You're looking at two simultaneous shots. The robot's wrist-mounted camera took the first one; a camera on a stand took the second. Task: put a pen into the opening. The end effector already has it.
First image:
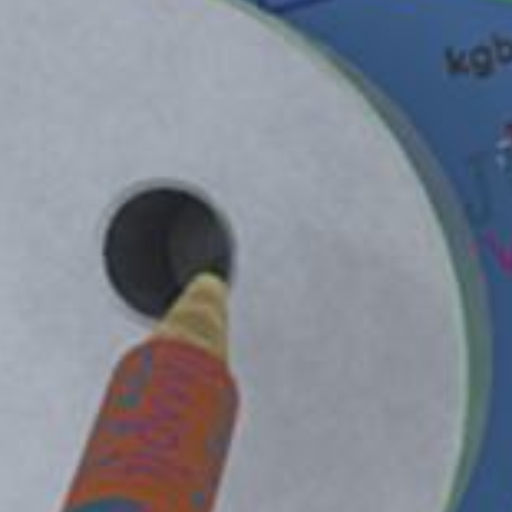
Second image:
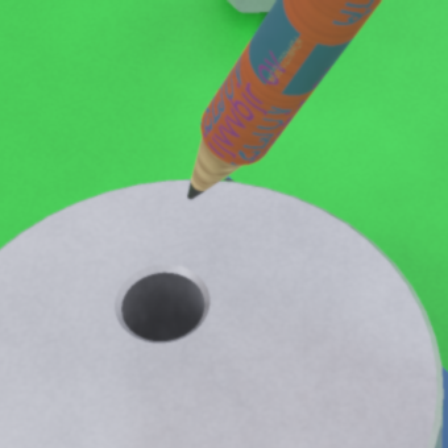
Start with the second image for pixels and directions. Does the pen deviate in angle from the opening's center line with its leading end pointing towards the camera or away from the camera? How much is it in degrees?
Away, 17°

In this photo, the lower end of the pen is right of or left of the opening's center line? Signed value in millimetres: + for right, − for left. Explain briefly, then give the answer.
Leading end at [190, 196], opening at [162, 303]
Gap along the axis ≈ 16.0 mm
Pushed straight in, it lands at [200, 263]
Its miss has a component of 44.7 px right
Scale that way ≈ 7.01 px/mm
Offset = 44.7 / 7.01 = 6.4 mm
So: 6.4

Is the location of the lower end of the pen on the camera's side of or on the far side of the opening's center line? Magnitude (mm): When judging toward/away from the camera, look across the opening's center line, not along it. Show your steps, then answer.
The second image: leading end at [190, 196], opening at [162, 303]
The first image: leading end at [218, 259], opening at [164, 255]
Let g be the gap along the axis, d the offset away from the second image's camera, and s the offset to the right in the second image
s ≈ 6.4 mm
In the second image it looks 13.7 mm out along the axis: 0.57 g + 0.82 d - 0.02 s = 13.7
In the first image it looks -4.3 mm out along the axis: 0.25 g - 0.7 d - 0.67 s = -4.3
Solving: g = 16.0 mm, d = 5.7 mm
So: Far side, 5.7 mm

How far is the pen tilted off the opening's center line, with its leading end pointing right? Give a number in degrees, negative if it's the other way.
-18

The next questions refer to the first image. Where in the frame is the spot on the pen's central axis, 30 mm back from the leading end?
[157, 452]

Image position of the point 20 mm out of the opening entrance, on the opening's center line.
[103, 260]

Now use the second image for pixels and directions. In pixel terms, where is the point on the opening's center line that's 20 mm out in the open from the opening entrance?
[146, 219]

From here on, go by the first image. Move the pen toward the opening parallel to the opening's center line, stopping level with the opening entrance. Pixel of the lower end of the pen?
[257, 255]

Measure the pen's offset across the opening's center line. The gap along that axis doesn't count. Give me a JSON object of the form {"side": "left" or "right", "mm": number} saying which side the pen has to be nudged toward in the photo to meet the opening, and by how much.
{"side": "left", "mm": 8.6}

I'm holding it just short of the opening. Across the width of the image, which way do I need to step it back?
To the left.
